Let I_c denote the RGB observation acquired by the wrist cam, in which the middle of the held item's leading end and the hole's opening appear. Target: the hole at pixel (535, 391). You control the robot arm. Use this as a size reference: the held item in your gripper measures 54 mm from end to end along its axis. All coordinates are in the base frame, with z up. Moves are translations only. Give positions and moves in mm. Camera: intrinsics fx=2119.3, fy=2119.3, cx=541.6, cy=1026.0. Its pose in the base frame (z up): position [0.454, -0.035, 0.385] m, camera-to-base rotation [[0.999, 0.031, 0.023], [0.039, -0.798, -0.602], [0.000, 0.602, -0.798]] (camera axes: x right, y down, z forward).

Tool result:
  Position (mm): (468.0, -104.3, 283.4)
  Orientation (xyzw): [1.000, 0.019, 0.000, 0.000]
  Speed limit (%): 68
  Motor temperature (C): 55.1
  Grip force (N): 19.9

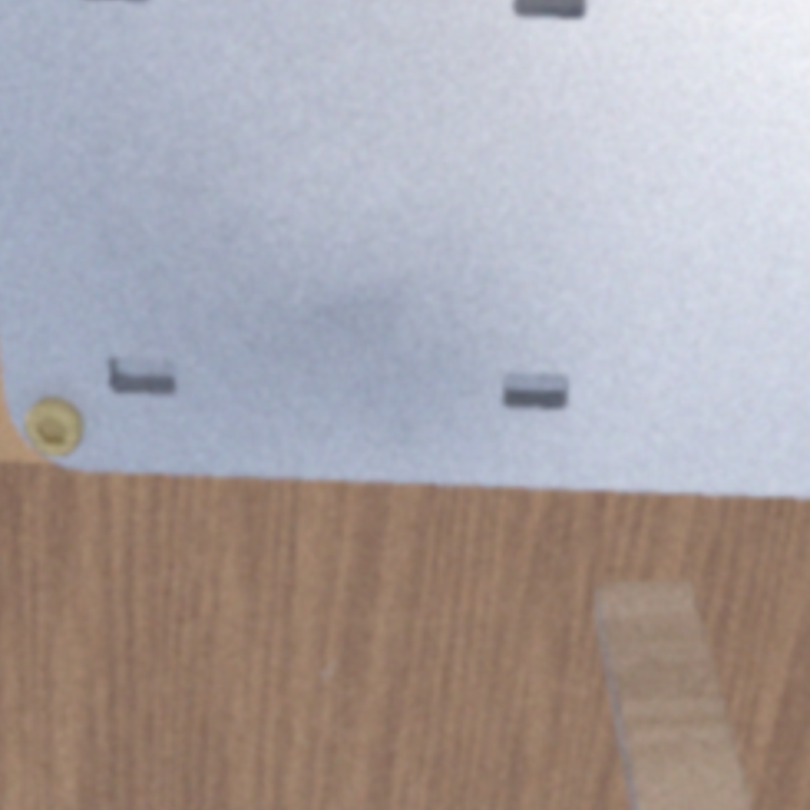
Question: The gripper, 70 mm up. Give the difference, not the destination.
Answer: (0.0, 0.0, 70.0)

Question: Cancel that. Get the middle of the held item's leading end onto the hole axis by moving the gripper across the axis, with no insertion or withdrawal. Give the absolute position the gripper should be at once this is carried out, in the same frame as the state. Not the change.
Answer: (460.3, -121.7, 283.4)
